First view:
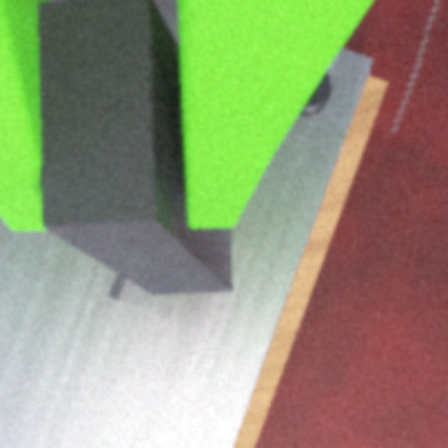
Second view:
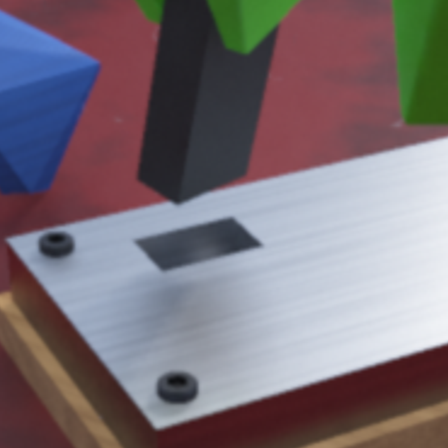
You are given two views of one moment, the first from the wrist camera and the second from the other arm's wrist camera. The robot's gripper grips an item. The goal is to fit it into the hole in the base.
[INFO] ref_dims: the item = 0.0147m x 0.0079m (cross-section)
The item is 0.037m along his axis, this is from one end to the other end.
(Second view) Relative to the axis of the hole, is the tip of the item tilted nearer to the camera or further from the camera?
further
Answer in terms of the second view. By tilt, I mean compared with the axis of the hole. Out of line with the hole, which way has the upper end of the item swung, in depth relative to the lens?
Toward the lens
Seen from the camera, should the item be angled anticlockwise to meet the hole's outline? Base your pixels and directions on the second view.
No
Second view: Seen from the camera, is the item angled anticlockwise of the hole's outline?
Yes
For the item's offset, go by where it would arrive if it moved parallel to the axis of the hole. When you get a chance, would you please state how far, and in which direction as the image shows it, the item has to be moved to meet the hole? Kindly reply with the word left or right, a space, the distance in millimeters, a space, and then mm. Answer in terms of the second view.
right 1 mm
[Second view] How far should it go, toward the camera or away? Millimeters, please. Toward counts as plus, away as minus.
+1 mm
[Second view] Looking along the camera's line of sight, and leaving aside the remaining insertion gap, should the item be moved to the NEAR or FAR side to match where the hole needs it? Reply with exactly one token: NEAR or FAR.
NEAR
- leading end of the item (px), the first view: (191, 216)
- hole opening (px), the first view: (178, 238)
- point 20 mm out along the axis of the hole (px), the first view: (169, 183)
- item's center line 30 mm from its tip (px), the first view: (119, 138)
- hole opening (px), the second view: (198, 243)
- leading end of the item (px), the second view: (192, 178)
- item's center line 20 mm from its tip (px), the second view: (217, 43)
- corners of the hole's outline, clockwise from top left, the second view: (132, 240), (232, 216), (264, 246), (161, 272)
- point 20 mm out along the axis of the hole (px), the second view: (201, 111)
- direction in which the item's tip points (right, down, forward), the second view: [-0.18, 0.72, 0.67]
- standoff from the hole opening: 10 mm
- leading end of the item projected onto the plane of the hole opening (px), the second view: (191, 238)
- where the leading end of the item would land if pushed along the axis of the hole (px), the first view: (193, 240)
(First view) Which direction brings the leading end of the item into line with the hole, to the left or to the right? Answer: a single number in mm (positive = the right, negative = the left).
-2
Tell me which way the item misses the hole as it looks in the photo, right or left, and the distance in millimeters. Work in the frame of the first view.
Right, 2 millimeters
